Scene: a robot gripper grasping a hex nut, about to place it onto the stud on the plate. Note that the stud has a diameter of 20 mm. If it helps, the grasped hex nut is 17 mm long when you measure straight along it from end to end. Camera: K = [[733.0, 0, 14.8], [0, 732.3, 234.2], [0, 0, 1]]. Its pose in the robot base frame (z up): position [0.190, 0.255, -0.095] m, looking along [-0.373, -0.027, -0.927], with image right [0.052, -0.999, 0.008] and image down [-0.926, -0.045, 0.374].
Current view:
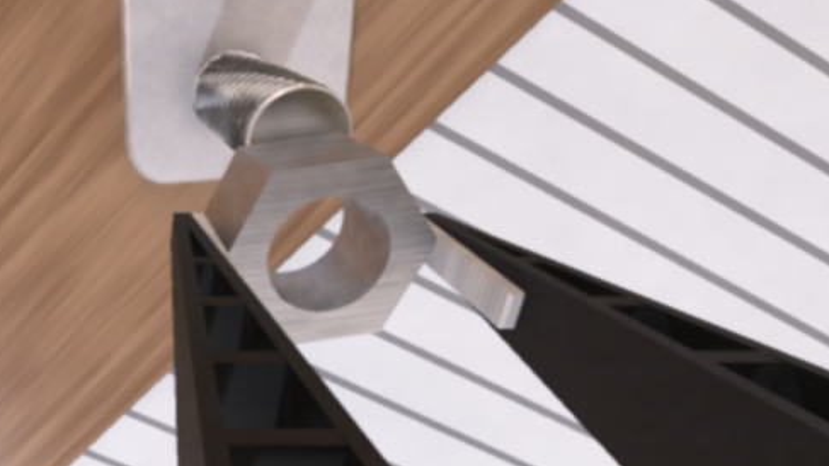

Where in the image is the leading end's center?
(288, 221)

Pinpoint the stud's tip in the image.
(300, 137)

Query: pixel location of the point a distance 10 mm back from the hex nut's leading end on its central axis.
(310, 240)

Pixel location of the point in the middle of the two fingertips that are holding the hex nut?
(302, 227)

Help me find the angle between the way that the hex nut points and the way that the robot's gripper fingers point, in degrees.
4

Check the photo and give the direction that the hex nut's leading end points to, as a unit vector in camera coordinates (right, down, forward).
[-0.05, -0.36, 0.93]

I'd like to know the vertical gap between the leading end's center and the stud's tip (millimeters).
2

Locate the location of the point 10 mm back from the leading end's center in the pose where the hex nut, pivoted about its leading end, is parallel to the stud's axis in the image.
(308, 241)

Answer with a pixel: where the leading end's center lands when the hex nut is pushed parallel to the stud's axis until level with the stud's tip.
(285, 218)

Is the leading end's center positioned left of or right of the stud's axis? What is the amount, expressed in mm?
1 mm left

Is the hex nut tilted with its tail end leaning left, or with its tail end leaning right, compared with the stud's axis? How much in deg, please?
2° right

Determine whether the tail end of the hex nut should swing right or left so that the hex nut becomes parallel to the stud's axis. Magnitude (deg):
2° left

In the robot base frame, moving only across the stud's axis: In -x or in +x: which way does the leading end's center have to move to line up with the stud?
+x

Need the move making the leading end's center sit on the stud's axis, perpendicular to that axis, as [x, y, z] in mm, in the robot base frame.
[15.7, 0.3, 0.0]

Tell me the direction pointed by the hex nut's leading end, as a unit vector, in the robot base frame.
[-0.02, 0.04, -1.00]

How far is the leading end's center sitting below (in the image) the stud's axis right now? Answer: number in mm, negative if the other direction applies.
16

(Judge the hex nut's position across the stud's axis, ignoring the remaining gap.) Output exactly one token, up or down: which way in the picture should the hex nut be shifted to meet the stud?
up
